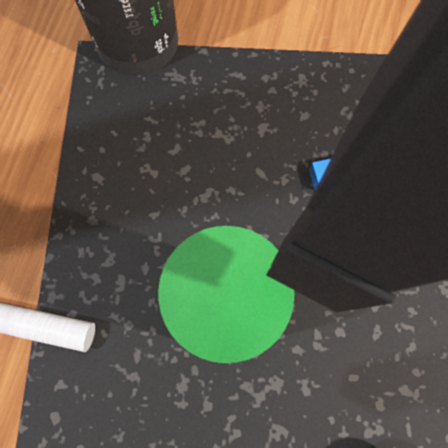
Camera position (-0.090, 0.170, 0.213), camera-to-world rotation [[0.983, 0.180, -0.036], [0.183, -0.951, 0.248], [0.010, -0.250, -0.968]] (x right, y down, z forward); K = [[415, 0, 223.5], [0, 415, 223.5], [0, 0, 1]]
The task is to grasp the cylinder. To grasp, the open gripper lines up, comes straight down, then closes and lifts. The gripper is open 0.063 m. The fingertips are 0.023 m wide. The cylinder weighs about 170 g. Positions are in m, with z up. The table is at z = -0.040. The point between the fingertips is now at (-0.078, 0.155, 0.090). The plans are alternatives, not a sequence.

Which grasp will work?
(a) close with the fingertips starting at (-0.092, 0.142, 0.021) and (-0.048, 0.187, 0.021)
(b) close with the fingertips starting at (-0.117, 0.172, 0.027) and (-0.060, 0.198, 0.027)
(b)

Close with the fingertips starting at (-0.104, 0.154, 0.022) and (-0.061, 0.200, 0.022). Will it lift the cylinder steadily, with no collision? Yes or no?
Yes

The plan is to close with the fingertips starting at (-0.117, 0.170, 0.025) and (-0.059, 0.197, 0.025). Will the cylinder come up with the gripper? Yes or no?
Yes
